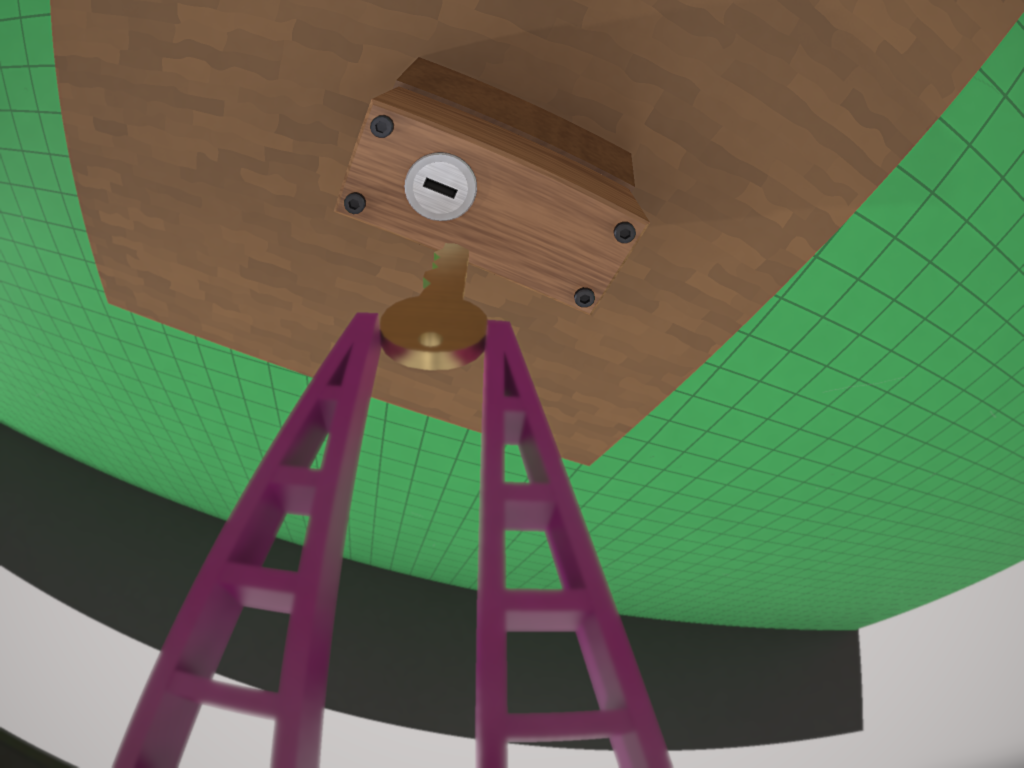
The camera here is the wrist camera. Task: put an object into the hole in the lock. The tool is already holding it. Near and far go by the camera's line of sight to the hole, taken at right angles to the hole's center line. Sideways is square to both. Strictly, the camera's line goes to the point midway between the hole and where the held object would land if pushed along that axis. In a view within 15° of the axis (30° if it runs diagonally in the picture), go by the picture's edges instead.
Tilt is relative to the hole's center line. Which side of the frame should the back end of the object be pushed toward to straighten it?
Left

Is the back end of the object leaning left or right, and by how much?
Right, 2°

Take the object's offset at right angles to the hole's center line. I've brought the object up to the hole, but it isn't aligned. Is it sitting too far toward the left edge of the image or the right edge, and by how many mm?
The right edge, 7.7 mm

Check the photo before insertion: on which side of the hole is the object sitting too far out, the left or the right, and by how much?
The right, 7.7 mm

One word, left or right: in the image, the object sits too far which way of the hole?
right

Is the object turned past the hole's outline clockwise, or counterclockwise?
counterclockwise

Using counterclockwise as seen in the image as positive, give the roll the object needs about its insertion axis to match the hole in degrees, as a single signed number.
-19

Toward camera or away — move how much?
4.6 mm toward the camera.

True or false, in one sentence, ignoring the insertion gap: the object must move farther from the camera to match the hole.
False, it must not move farther from the camera.

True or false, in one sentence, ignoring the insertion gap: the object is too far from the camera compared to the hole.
True, it is too far from the camera.
